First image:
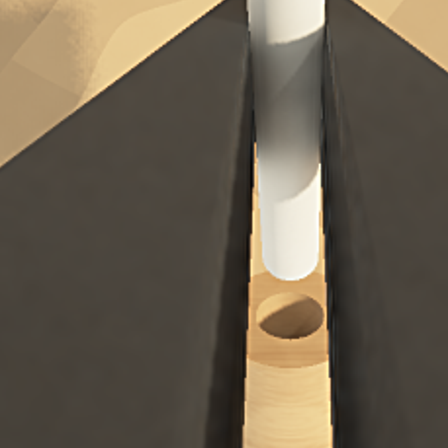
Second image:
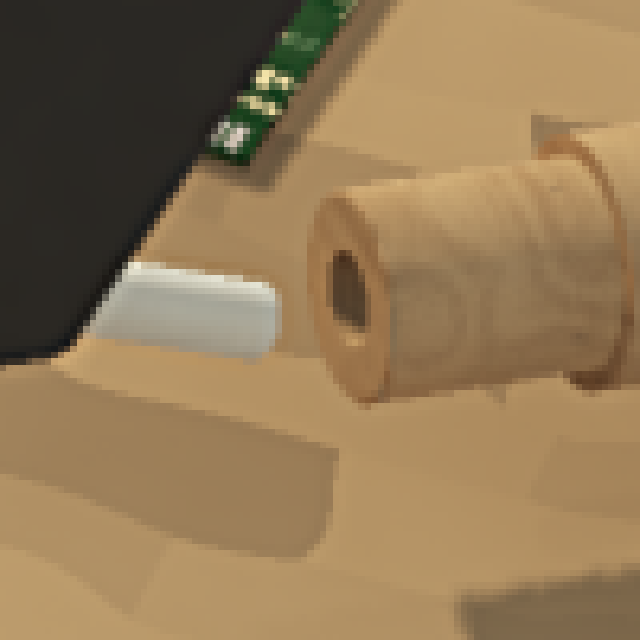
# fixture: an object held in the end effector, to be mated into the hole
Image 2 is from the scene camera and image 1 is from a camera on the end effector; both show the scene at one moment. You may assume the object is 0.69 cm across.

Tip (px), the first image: (290, 255)
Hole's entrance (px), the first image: (290, 315)
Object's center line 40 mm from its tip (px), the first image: (286, 29)
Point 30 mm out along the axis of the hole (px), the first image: (290, 111)
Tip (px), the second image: (256, 322)
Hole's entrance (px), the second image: (348, 298)
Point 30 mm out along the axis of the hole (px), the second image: (29, 345)
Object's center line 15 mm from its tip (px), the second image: (115, 300)
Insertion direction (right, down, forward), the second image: [0.95, -0.16, 0.29]
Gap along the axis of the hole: 8.5 mm
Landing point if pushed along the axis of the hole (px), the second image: (345, 308)
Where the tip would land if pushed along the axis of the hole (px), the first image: (290, 308)

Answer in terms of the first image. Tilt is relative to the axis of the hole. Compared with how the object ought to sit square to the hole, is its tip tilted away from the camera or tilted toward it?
Away from the camera

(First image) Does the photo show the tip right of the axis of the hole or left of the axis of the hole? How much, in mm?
0.0 mm

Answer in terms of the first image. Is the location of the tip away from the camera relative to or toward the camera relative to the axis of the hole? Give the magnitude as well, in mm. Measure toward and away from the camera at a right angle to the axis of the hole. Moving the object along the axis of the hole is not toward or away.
Away, 1.3 mm
